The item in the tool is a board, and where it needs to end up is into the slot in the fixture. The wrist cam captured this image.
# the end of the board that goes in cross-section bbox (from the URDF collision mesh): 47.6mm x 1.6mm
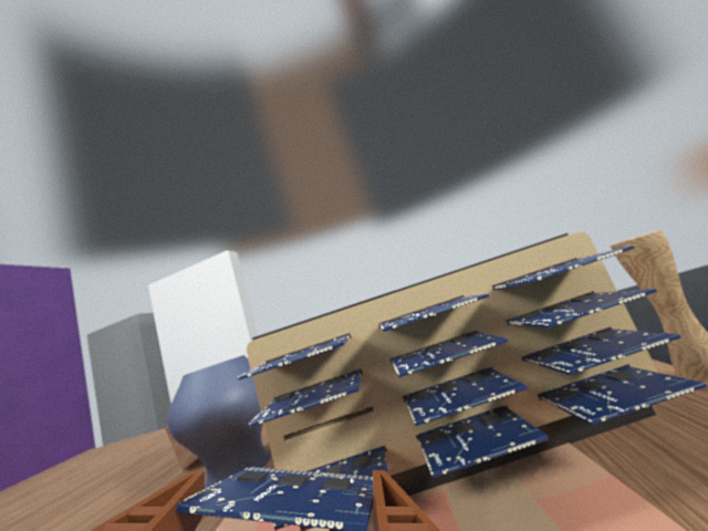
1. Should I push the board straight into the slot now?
Not yet. Tilt the board's back end 10° right and 13° away from the camera, pivoting on its leading end. Twist it 18° counterclockwise, as seen from its back end. Then push it straight in.
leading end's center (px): (311, 474)
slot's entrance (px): (328, 423)
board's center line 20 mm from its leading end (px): (291, 492)
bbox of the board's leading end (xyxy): [249, 466, 376, 482]
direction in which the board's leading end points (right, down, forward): [0.14, 0.42, 0.89]
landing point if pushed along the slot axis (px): (328, 423)
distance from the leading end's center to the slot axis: 0 mm
